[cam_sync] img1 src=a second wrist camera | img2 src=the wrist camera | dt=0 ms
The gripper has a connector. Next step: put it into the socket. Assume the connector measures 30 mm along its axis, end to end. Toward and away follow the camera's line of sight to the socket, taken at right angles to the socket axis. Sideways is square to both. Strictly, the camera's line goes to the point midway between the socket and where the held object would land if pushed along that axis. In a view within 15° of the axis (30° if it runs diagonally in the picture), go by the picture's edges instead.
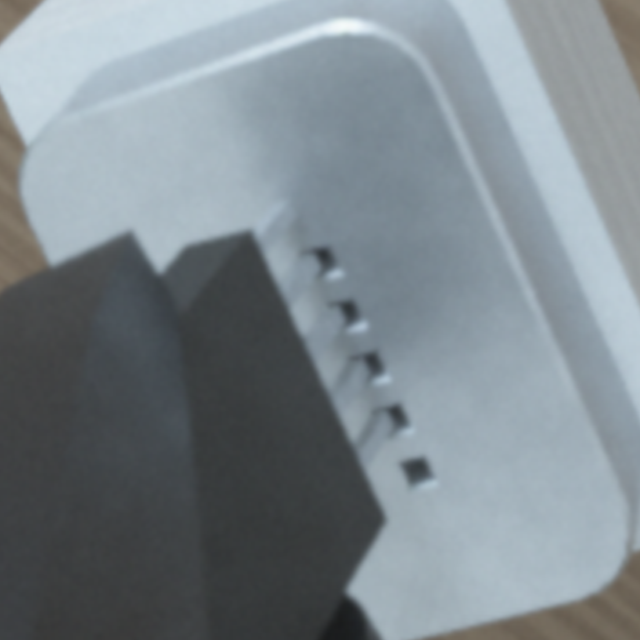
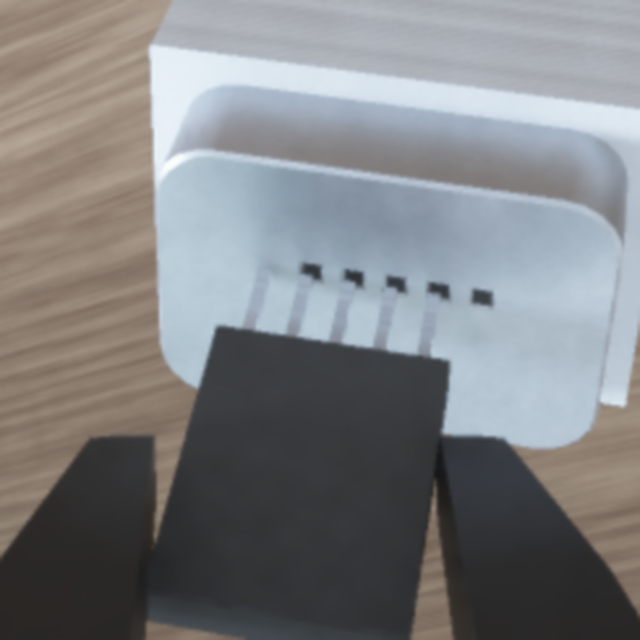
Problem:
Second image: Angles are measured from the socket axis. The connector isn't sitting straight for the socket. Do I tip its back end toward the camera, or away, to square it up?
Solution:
Toward

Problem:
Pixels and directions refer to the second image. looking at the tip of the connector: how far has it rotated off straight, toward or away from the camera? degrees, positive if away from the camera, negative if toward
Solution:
-9°

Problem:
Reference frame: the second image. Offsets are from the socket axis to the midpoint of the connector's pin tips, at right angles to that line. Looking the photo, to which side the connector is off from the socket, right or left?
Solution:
Left

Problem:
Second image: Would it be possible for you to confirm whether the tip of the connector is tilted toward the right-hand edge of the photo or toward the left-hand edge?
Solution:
It is tilted toward the left-hand edge.

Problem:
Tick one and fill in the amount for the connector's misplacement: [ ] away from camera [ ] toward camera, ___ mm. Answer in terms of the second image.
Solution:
Away from camera, 0.9 mm

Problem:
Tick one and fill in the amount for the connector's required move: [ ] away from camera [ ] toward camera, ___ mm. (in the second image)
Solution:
Toward camera, 0.9 mm

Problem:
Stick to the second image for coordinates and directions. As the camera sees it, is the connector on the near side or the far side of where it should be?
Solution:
the far side
